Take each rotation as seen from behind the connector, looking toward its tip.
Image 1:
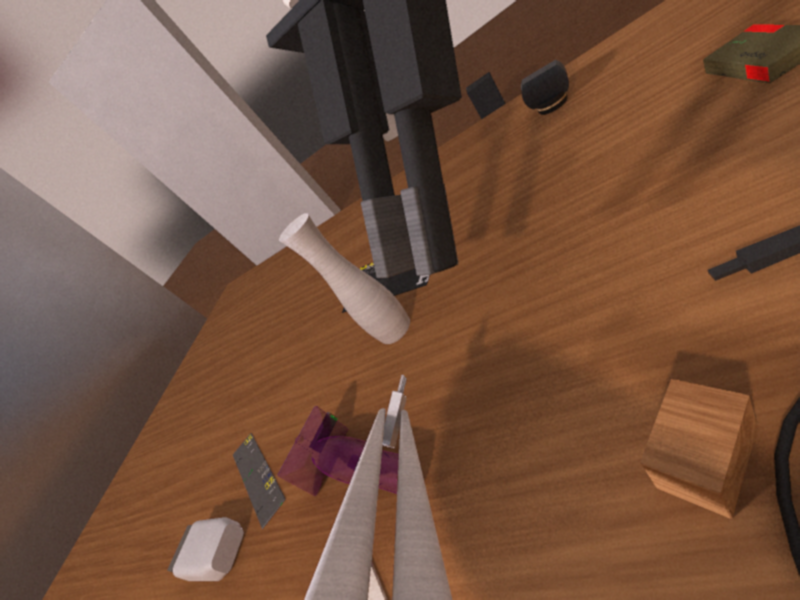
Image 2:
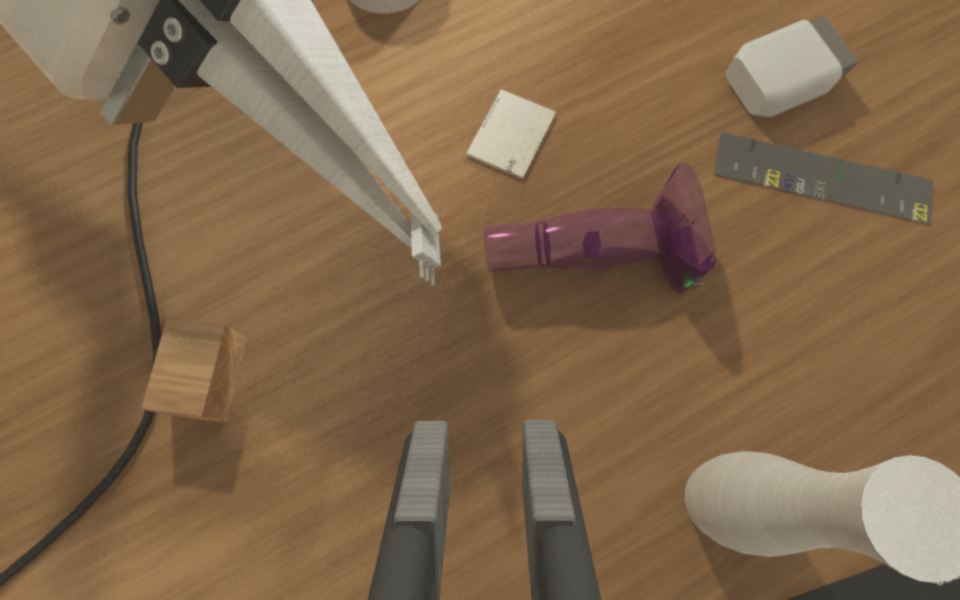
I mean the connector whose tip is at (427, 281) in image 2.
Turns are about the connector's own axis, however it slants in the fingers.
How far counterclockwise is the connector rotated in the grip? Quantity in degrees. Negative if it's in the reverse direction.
14
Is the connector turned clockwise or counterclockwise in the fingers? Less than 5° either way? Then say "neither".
Counterclockwise
